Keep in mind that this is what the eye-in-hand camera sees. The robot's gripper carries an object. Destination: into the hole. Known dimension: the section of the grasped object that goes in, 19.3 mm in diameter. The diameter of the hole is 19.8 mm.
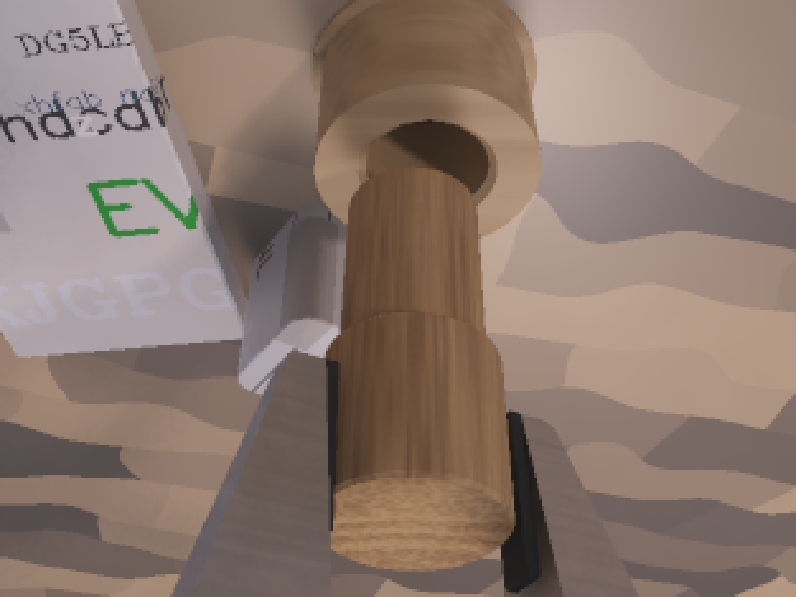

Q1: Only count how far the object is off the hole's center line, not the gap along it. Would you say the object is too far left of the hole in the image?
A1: Yes
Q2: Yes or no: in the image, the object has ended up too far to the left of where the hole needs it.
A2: Yes
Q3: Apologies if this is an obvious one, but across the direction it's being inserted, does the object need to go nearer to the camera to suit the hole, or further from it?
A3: further
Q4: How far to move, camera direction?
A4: 2 mm away from the camera.
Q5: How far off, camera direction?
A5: 2 mm too close to the camera.
